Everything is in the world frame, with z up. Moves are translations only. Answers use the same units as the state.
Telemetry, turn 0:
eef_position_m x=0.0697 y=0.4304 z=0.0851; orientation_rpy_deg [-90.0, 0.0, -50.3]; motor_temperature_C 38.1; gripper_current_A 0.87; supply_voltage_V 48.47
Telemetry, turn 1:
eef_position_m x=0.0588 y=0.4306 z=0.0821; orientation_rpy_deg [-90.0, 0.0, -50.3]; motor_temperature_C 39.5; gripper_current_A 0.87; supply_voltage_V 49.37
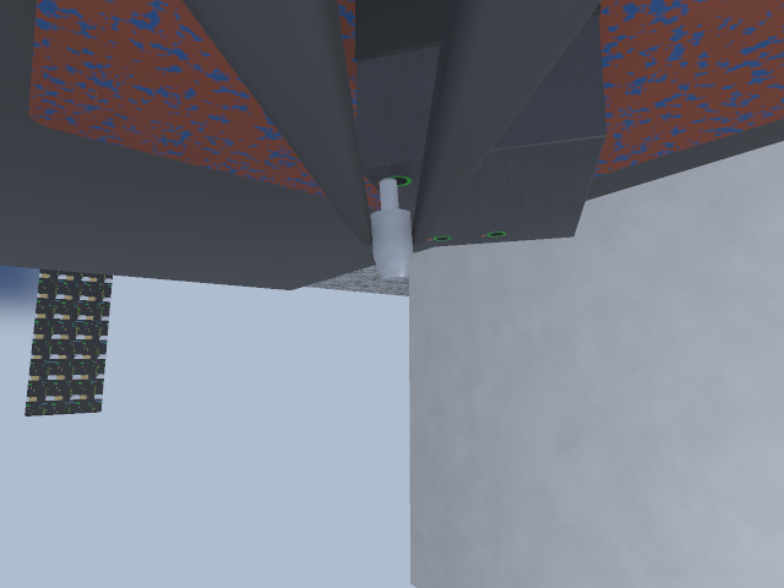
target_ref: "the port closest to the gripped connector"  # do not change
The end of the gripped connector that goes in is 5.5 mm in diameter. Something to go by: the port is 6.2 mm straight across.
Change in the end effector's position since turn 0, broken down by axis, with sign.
x=-0.0109 y=0.0002 z=-0.0030

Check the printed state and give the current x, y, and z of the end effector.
x=0.0588 y=0.4306 z=0.0821

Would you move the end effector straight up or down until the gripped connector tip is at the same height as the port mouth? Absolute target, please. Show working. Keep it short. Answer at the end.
Now at x=0.0588 y=0.4306 z=0.0821
Move by x=0.0000 y=0.0000 z=-0.0003
x: 0.0588 + 0.0000 = 0.0588
y: 0.4306 + 0.0000 = 0.4306
z: 0.0821 - 0.0003 = 0.0818
Final answer: x=0.0588 y=0.4306 z=0.0818
